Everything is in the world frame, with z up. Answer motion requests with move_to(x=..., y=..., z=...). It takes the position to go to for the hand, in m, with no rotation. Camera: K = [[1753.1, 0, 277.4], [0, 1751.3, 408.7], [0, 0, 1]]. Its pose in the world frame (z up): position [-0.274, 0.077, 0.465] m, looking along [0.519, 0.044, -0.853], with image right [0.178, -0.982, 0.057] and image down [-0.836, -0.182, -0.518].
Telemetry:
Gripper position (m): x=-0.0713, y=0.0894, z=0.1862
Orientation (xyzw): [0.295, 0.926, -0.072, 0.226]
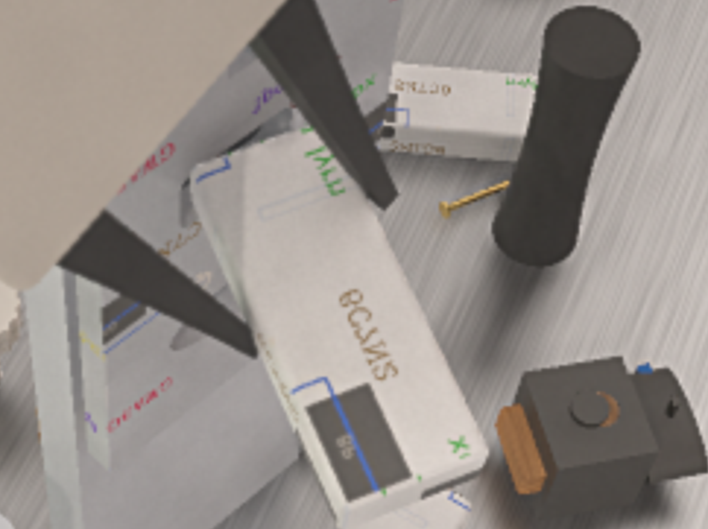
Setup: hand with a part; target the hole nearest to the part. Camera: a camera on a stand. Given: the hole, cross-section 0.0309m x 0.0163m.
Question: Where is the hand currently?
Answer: x=-0.0713, y=0.0894, z=0.1862
